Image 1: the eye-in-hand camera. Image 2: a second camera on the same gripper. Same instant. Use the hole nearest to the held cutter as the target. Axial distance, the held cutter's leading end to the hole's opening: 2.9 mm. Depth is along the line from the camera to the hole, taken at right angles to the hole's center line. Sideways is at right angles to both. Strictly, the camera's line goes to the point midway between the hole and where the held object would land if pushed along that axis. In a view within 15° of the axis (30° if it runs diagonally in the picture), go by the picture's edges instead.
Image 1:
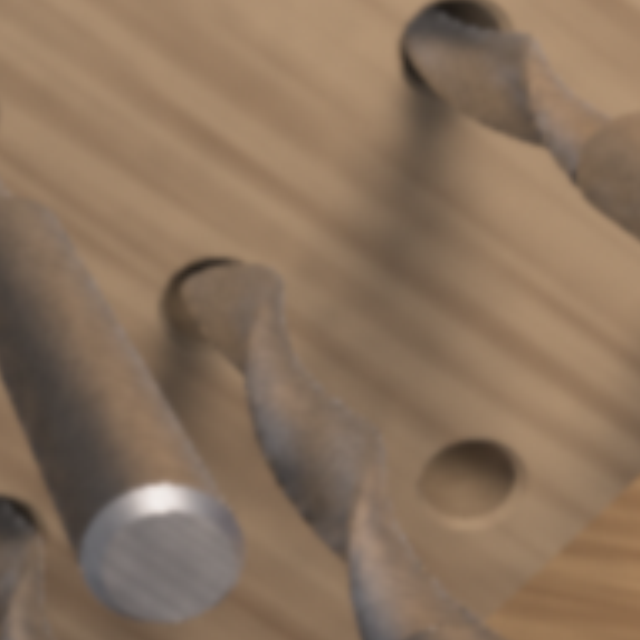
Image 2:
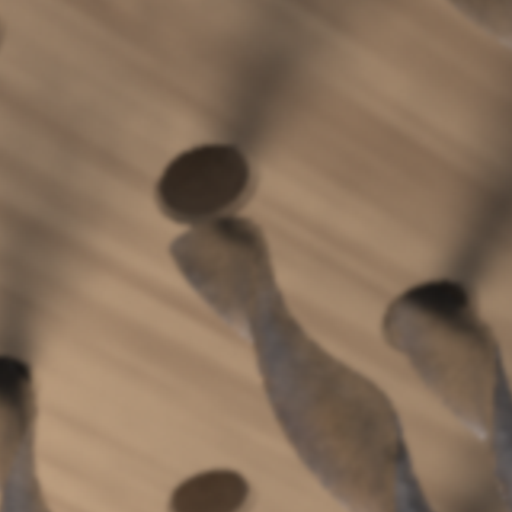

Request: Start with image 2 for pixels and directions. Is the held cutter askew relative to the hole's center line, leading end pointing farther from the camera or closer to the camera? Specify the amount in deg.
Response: 1 degree farther
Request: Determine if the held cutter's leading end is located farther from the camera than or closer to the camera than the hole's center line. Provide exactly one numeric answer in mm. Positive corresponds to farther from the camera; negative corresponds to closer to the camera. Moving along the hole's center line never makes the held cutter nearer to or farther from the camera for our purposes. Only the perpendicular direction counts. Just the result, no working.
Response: +4
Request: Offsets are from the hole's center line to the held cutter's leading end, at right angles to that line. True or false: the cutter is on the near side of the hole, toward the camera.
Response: False
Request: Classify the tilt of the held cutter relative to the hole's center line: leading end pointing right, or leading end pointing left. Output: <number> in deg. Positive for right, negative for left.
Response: -5
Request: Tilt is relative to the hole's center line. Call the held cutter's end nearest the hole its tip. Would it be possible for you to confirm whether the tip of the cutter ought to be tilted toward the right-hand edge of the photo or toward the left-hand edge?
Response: It ought to be tilted toward the right-hand edge.
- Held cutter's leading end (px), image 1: (228, 282)
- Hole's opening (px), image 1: (213, 305)
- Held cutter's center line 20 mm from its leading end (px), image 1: (303, 414)
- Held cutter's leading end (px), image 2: (211, 236)
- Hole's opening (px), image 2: (206, 184)
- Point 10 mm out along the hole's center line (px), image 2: (245, 253)
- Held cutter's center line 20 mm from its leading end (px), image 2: (310, 379)
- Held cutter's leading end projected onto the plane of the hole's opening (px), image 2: (200, 216)
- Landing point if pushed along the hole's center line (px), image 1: (217, 267)
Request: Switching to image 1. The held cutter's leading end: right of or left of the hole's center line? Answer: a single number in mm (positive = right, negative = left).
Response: +3
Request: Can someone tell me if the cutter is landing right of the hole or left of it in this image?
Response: It's landing right of it.
